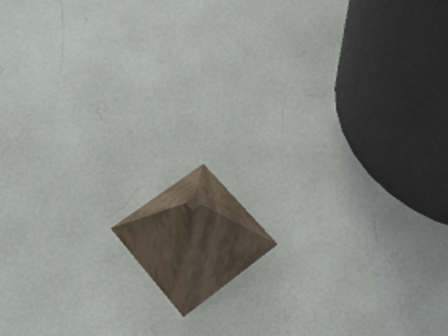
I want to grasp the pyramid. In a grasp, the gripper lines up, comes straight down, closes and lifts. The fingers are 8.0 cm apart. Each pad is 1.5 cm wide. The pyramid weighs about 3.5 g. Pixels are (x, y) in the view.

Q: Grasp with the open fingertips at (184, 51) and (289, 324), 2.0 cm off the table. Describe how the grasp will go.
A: The fingers miss it, and close on air.
